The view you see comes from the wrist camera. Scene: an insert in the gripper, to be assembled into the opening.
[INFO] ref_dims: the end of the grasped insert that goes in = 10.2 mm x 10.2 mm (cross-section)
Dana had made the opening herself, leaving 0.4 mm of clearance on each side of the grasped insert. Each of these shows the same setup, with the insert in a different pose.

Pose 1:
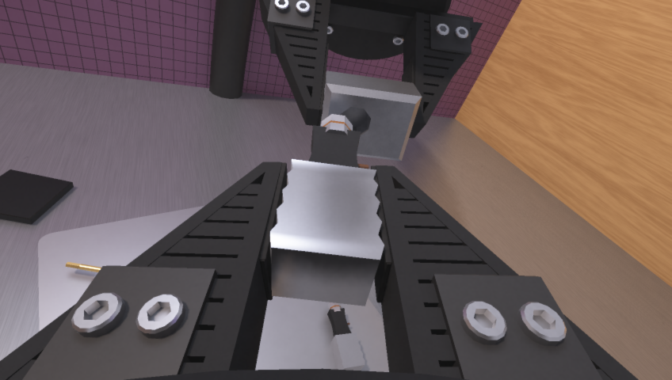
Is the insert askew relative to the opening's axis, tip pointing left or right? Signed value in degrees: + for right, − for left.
4
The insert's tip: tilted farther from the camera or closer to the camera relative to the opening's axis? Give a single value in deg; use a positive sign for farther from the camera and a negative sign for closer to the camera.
0
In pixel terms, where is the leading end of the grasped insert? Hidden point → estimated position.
(336, 128)
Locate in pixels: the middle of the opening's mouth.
(354, 122)

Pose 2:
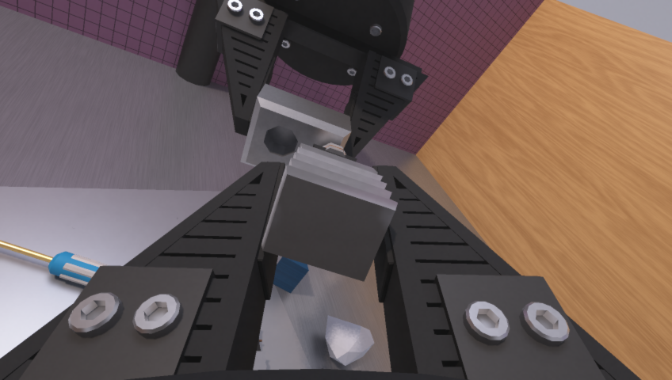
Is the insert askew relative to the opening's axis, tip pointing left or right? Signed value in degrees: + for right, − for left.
3
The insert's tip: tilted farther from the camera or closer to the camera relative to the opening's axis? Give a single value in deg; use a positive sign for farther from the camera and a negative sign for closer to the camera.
17
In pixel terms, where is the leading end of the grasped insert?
(331, 158)
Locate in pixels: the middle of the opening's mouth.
(280, 141)

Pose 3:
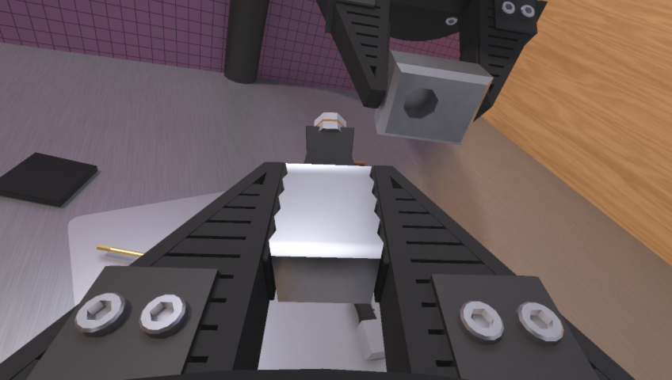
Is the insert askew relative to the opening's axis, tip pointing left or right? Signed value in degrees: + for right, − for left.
0
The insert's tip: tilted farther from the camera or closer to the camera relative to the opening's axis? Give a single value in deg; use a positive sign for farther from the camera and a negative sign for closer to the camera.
0
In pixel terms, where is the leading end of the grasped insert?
(330, 126)
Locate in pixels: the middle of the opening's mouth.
(420, 104)

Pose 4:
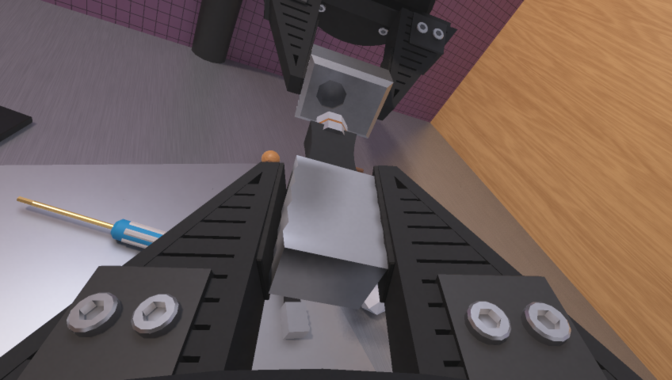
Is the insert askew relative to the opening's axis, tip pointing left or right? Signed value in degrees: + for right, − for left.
0
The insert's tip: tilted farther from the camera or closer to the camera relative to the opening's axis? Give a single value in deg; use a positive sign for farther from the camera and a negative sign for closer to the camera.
0
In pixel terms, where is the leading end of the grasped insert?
(330, 126)
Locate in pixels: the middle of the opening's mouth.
(331, 95)

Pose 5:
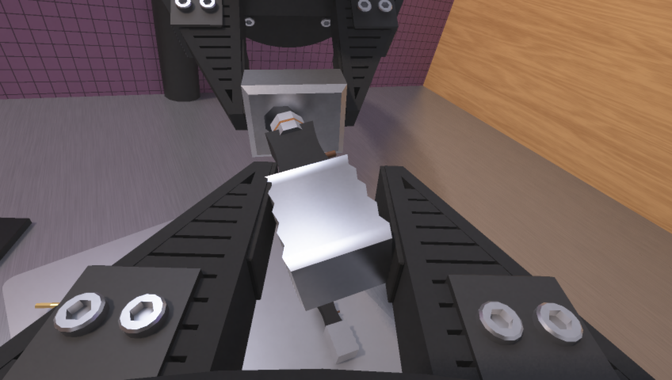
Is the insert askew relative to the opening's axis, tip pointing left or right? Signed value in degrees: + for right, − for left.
-9
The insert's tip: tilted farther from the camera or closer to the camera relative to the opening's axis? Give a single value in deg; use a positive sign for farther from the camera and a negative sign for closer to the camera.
0
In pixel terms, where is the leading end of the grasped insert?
(287, 125)
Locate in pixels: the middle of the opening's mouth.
(281, 122)
